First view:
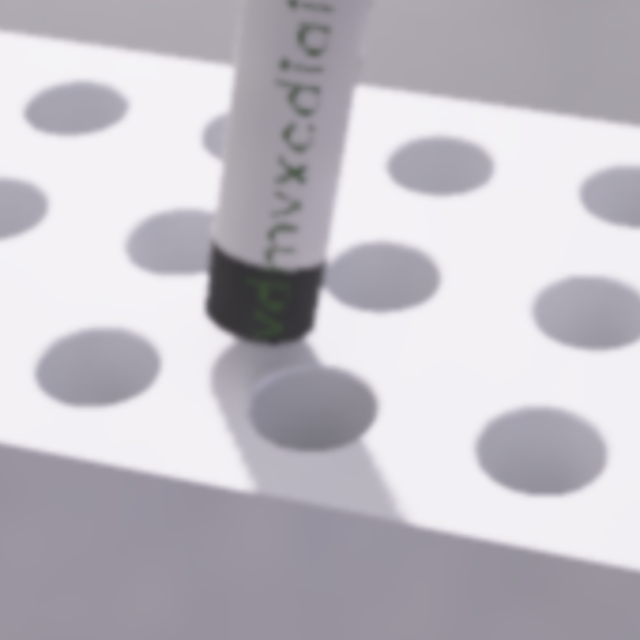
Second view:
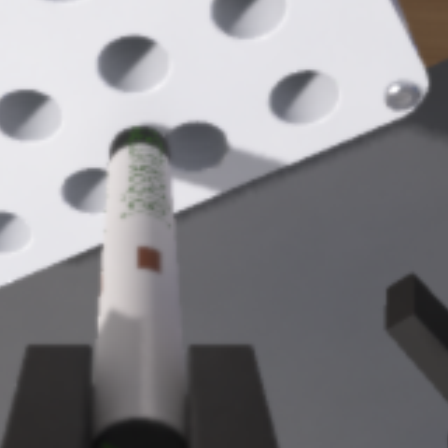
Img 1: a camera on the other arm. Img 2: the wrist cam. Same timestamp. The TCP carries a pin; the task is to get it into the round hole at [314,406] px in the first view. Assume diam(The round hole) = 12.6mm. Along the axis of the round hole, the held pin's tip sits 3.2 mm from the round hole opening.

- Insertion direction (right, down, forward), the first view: [0.00, 0.68, 0.73]
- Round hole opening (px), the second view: (195, 148)
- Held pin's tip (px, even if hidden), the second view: (139, 151)

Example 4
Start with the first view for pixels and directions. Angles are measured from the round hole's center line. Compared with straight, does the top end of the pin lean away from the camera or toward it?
away

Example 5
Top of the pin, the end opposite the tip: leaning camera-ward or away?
Away

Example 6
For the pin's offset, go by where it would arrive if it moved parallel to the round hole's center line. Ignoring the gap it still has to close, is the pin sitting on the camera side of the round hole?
No
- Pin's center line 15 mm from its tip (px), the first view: (280, 176)
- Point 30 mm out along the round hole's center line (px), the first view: (298, 124)
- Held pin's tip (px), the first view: (259, 321)
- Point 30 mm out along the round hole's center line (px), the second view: (205, 268)
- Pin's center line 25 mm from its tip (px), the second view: (139, 220)
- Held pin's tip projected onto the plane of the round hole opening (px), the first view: (261, 348)
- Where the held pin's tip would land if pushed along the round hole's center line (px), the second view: (139, 140)

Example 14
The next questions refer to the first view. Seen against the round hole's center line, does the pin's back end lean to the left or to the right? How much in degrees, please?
Right, 12°

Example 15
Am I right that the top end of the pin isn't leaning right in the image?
No
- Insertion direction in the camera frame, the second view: [-0.02, -0.67, 0.74]
